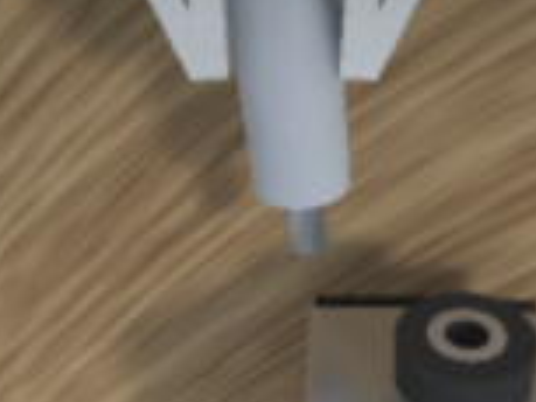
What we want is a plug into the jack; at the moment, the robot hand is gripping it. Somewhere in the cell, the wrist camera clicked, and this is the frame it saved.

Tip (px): (308,247)
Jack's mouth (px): (467,334)
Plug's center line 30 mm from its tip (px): (287,57)
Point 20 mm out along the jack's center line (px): (476,213)
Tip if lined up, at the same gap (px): (469,303)
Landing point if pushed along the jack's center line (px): (311,278)
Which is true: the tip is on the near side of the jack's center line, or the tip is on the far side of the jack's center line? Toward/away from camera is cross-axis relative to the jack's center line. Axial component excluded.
Far side
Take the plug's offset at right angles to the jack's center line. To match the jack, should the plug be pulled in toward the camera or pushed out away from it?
Pulled in
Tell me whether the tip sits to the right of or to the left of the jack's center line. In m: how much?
Left, 0.021 m
